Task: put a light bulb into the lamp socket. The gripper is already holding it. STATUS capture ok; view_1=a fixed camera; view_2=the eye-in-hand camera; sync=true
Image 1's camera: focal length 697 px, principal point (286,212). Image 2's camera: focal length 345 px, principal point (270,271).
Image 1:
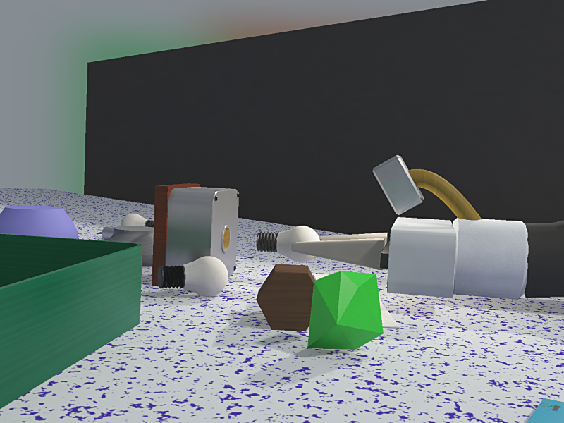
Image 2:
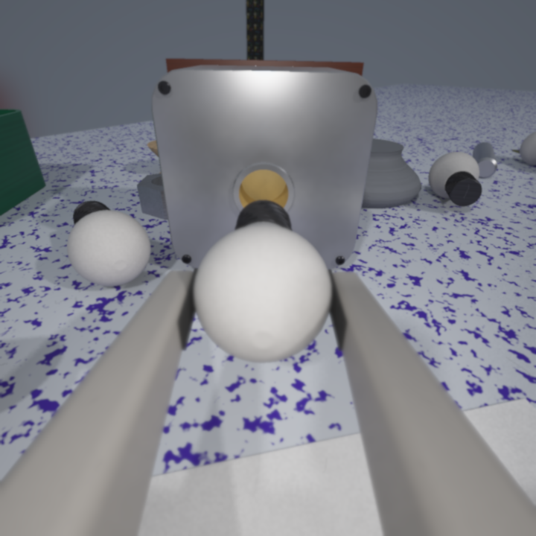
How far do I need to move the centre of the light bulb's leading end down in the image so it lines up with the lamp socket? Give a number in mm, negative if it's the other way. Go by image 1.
0.0
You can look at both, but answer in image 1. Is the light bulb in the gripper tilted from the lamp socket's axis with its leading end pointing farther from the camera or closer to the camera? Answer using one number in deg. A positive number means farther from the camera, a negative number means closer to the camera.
0
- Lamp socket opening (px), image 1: (226,239)
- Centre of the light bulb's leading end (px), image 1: (258,241)
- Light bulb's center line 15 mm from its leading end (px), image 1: (276,242)
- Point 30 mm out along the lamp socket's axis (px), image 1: (262,241)
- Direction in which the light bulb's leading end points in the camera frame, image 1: [-0.98, -0.06, 0.19]
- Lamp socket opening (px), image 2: (263,194)
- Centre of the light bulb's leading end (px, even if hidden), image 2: (263,224)
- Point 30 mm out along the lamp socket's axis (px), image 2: (263,229)
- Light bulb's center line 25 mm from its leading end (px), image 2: (263,267)
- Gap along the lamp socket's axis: 26.8 mm
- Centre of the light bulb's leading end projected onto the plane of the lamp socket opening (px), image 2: (263,194)
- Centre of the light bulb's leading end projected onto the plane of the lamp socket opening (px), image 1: (226,238)
